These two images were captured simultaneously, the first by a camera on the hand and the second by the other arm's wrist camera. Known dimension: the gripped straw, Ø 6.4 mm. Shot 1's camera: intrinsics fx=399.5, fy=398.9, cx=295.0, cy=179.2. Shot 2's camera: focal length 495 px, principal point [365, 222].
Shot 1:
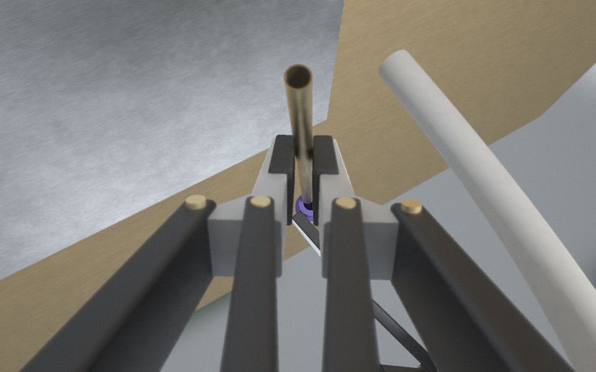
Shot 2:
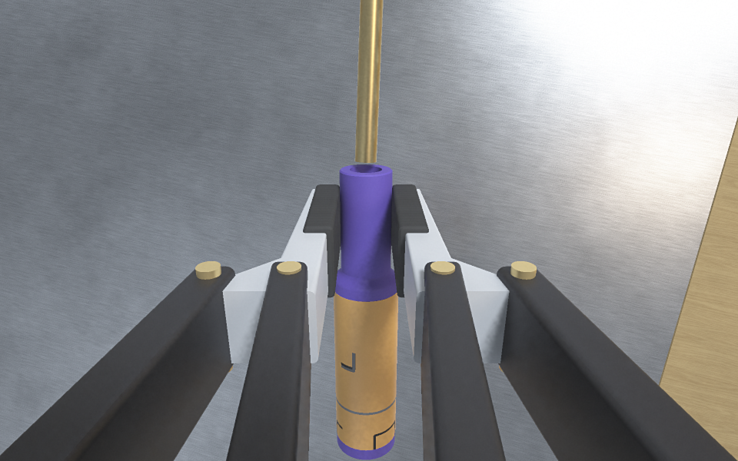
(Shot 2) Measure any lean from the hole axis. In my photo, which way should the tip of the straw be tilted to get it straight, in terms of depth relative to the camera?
Away from the camera
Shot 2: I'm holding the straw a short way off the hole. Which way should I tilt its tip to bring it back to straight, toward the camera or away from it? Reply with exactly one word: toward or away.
away
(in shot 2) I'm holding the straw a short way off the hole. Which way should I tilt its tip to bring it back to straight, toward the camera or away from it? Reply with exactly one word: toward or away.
away
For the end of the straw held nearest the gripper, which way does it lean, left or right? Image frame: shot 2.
right
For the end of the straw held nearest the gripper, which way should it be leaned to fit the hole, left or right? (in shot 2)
left
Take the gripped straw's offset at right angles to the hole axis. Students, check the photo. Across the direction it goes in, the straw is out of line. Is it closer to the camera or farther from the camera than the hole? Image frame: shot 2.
Farther
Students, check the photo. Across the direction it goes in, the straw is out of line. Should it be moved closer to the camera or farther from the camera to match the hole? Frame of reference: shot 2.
Closer
